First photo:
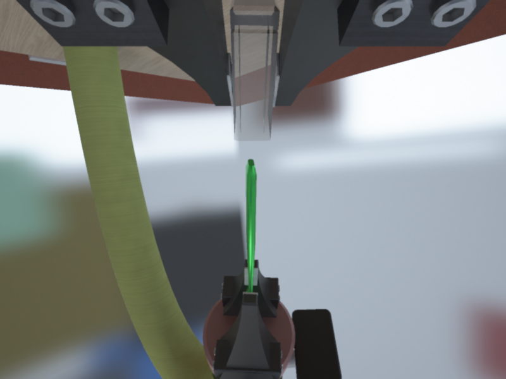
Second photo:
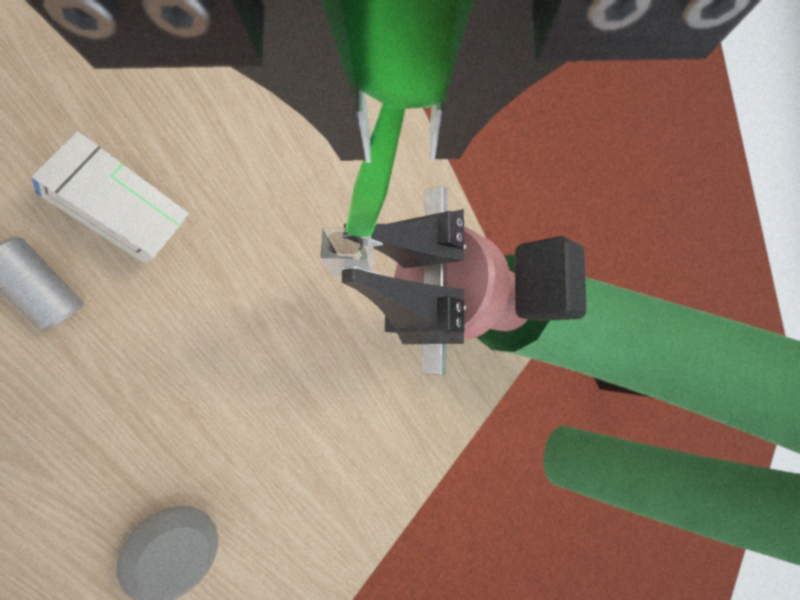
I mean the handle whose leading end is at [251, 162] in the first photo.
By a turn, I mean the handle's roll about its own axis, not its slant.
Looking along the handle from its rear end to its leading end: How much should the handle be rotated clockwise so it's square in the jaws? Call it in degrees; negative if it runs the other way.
-8

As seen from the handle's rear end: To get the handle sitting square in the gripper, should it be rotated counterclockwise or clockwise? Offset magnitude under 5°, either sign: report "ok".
counterclockwise

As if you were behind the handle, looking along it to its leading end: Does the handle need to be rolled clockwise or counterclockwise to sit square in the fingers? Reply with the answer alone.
counterclockwise
